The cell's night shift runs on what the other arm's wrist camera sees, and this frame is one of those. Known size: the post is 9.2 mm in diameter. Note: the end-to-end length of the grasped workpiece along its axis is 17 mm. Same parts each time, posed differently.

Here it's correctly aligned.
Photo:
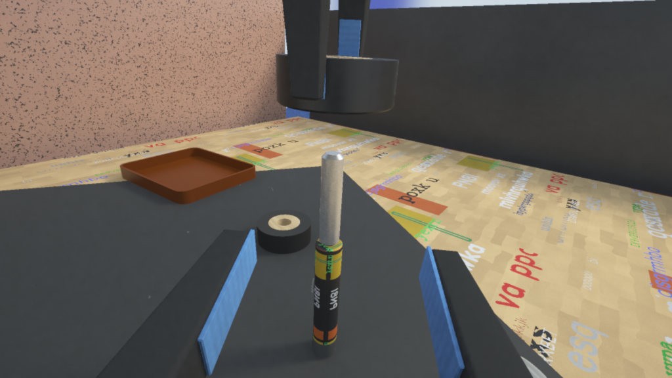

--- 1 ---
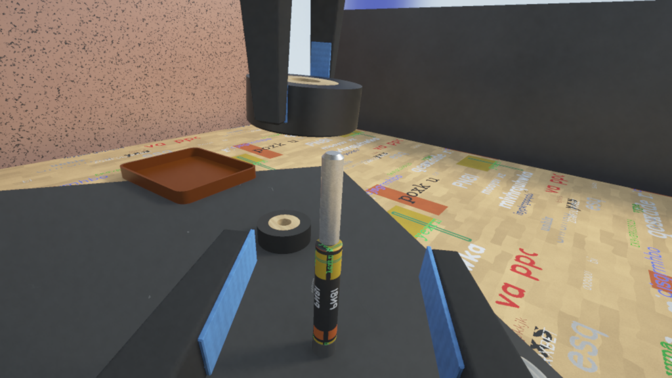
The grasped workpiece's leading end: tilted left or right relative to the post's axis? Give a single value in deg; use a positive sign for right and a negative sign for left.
-3

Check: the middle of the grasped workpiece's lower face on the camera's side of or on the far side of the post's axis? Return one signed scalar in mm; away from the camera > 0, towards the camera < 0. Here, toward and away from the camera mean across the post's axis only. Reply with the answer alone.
5

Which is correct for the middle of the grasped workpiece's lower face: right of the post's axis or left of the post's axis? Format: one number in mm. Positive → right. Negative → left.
-13
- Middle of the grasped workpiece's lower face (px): (302, 122)
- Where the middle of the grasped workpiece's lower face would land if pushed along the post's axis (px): (302, 148)

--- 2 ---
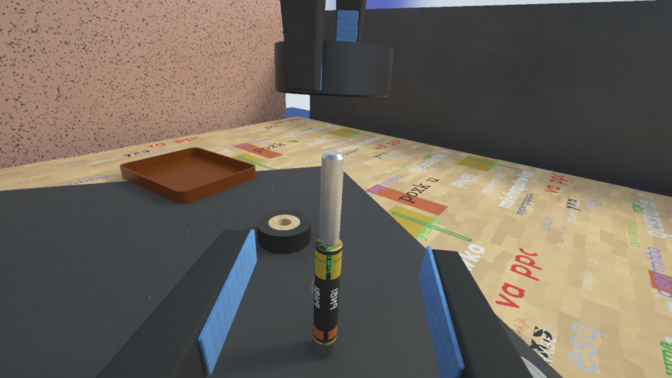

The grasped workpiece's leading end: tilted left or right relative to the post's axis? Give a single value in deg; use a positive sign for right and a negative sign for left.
0

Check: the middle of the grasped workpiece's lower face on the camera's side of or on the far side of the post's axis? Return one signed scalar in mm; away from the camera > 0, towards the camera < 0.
4

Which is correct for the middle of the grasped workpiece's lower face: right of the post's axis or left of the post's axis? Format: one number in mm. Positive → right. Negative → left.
-1
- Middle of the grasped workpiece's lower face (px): (332, 94)
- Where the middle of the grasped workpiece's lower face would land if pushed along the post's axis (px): (329, 149)

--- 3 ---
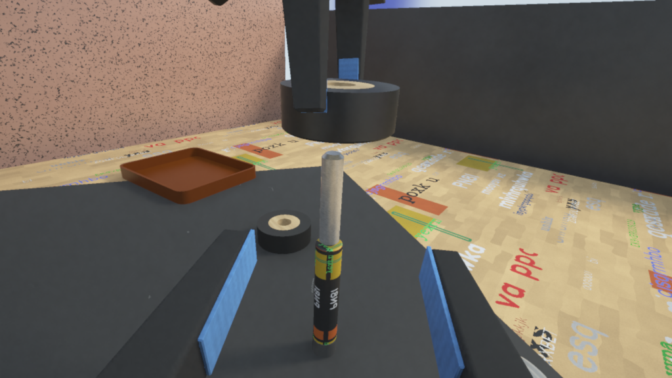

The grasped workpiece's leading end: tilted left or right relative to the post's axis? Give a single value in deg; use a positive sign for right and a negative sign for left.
0

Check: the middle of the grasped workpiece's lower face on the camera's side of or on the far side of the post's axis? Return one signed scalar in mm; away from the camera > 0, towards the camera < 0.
0

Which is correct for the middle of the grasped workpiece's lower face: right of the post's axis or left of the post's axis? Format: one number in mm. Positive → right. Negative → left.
2
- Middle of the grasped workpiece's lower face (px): (338, 128)
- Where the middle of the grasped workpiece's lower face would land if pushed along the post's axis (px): (336, 153)

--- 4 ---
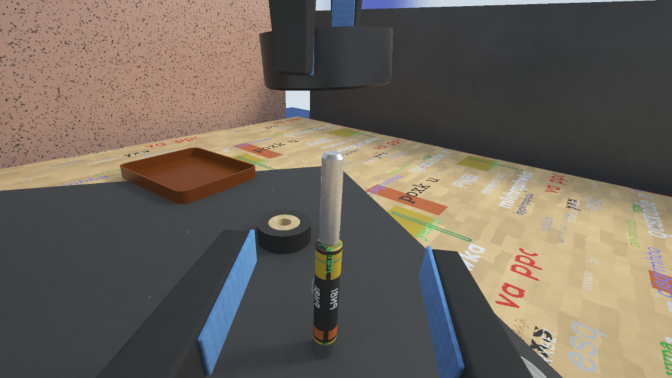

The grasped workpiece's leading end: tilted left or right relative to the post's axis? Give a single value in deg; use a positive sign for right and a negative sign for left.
5

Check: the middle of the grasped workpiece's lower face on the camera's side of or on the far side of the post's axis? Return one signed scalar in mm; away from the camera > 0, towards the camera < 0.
-6

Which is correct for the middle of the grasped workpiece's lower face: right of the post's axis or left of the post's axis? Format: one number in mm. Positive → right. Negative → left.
-3
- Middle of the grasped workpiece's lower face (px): (328, 84)
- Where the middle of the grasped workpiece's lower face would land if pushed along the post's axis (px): (325, 157)

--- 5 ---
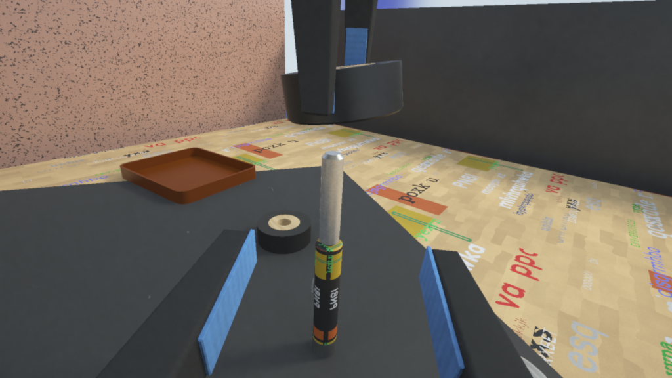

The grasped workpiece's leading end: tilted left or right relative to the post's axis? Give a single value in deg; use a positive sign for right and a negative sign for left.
9

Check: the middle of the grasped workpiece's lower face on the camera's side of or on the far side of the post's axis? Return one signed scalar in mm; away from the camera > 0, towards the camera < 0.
0

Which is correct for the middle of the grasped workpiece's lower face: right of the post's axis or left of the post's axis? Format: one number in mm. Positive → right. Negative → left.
4
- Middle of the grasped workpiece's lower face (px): (344, 113)
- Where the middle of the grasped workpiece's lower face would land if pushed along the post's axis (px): (342, 153)

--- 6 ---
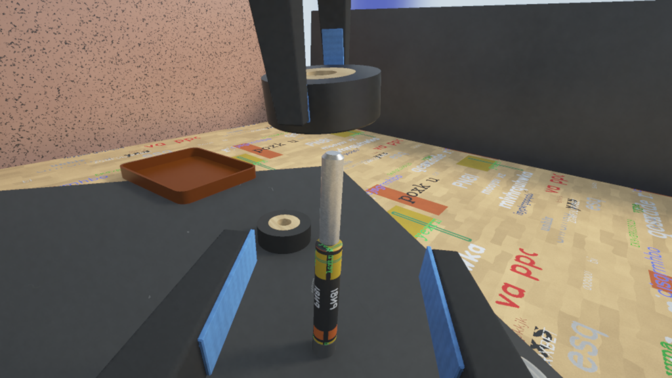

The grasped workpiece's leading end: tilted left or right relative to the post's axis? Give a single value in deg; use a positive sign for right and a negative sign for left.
6

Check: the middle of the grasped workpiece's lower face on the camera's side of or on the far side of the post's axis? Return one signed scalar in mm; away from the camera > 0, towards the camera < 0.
2

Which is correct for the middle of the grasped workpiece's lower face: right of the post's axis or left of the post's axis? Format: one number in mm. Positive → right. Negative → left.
-4
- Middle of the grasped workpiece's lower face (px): (324, 116)
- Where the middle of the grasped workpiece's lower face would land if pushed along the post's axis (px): (322, 150)

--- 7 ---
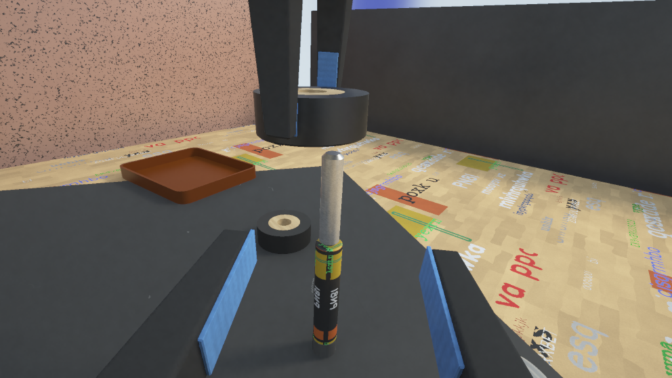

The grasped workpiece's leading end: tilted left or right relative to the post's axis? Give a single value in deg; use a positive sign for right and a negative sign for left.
1

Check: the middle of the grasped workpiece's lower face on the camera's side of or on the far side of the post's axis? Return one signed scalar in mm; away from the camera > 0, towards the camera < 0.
3

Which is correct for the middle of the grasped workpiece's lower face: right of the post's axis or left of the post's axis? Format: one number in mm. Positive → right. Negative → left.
-9
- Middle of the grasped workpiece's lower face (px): (311, 133)
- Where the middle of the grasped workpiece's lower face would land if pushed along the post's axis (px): (311, 149)
